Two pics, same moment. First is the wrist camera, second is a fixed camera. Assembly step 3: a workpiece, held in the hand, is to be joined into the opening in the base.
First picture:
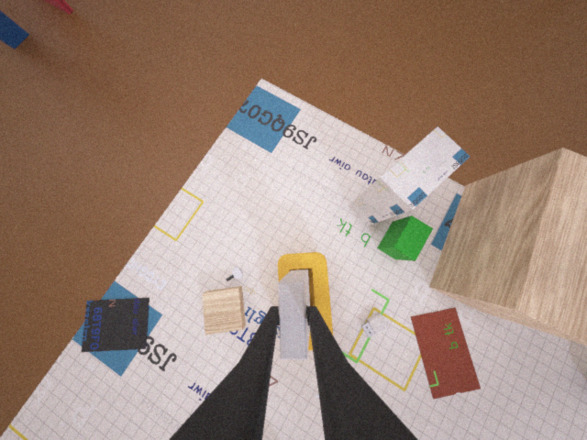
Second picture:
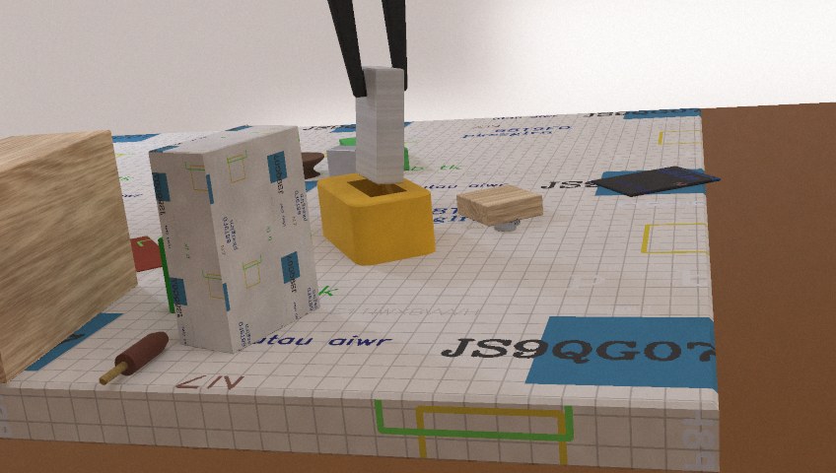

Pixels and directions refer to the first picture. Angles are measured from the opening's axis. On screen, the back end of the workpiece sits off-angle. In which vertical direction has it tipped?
Down
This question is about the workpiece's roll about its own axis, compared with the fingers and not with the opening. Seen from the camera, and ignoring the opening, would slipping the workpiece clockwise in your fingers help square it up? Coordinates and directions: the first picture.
Yes
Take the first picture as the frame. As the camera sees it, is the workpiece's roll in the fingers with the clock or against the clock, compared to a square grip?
against the clock
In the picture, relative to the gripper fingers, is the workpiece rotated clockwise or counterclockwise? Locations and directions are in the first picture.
It's rotated counterclockwise.
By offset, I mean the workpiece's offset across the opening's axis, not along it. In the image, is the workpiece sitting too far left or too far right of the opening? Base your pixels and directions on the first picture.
Left
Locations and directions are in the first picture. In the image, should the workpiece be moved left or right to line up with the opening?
Right
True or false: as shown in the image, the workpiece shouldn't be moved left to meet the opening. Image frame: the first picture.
True
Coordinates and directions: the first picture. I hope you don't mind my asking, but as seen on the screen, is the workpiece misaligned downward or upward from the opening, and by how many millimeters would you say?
Upward, 2.5 mm
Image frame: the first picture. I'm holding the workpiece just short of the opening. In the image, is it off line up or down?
up
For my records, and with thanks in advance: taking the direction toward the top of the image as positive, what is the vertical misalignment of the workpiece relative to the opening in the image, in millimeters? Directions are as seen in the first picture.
+2.5 mm
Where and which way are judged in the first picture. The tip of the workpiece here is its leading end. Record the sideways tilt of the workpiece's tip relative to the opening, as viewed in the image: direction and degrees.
Right, 6°
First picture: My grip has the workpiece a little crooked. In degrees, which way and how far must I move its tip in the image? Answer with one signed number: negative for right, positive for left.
6°
